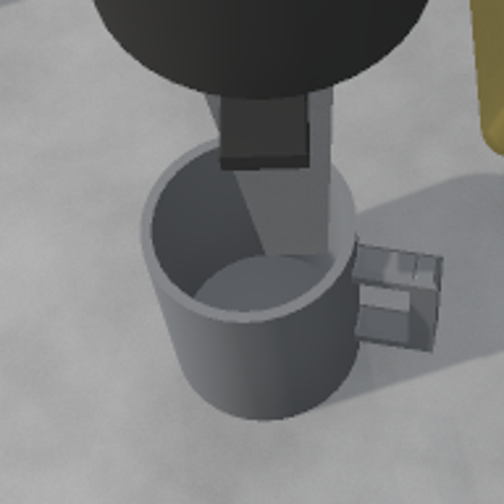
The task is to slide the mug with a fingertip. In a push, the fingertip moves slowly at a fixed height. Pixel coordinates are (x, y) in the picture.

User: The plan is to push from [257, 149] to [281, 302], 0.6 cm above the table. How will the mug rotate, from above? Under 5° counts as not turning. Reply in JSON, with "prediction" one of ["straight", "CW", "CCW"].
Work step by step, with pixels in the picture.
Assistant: In the picture, it goes mostly down.
The center of mass is at [278, 292]. Projected to the push's height, it's at [284, 329].
The push's line passes through the center of mass.
Pushing down, through the center of mass, slides it with almost no turn.
Answer: {"prediction": "straight"}
